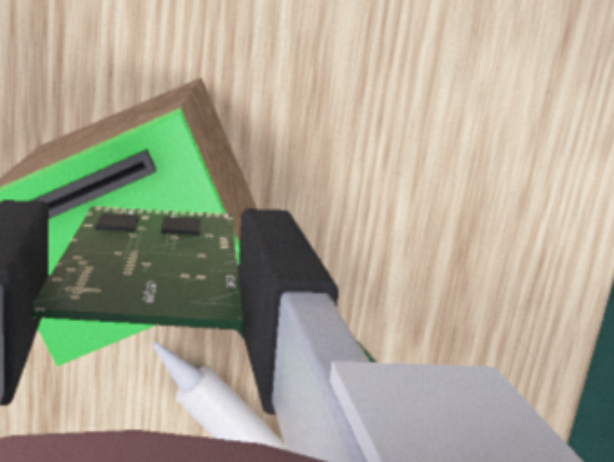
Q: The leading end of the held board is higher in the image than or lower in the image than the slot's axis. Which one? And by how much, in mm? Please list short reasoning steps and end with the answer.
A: Tip at (161, 212), slot at (90, 188)
Gap along the axis ≈ 42.3 mm
Pushed straight in, it lands at (159, 175)
Its miss has a component of 12.4 px up in the image
Scale that way ≈ 3.39 px/mm
Offset = 12.4 / 3.39 = 3.7 mm
Answer: Higher, 3.7 mm
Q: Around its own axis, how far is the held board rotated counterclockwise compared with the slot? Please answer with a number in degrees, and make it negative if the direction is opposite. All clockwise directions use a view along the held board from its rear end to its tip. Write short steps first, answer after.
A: Across its tip, its midline runs from (91, 209) to (231, 216)
Matched to the slot, that would run from (97, 239) to (226, 185)
So it's rolled about 26° clockwise
Answer: -26
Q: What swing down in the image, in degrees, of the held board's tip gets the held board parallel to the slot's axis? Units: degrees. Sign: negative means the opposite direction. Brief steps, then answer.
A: Tip at (161, 212)
50 mm back along its center line: (144, 280)
If it were straight, that would be at (164, 283)
The difference has a component of 2.8 px up in the image
At about 5.29 px/mm, that's 2.8 / 5.29 = 0.5 mm
Its rear end leans asin(0.5 / 50) = 1° that way, so its tip points down in the image
Answer: -1
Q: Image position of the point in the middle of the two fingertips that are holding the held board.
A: (143, 256)
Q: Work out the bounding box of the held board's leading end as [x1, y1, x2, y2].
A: [91, 205, 232, 220]
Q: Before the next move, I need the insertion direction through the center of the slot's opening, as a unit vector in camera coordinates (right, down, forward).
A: [-0.01, -0.26, 0.97]
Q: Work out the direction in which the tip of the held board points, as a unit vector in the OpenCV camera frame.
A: [0.06, -0.25, 0.97]
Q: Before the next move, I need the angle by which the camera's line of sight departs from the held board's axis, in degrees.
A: 14°
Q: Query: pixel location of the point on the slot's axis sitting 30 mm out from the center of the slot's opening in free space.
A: (81, 214)
